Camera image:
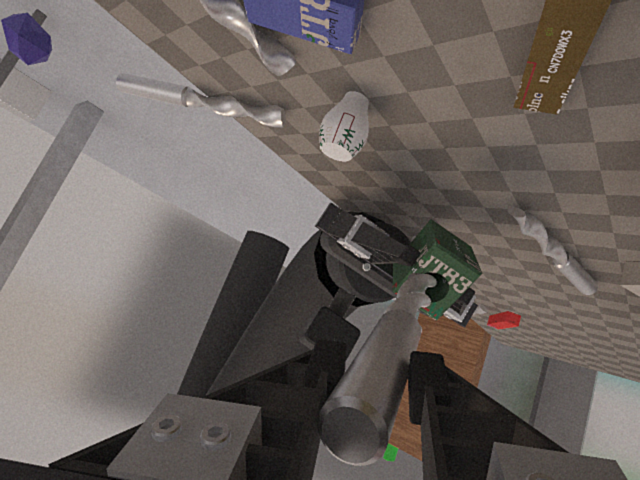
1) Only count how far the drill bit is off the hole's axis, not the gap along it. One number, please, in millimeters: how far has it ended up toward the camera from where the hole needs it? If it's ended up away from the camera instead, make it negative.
+9.9 mm
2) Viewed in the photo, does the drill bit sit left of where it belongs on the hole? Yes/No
Yes
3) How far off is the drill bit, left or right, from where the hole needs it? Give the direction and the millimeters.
3.6 mm left
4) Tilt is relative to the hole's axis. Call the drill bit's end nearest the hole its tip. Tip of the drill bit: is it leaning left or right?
Right.
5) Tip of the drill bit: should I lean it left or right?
Left.
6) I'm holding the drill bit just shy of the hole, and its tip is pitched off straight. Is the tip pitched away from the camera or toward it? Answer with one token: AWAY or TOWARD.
AWAY
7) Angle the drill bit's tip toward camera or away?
toward
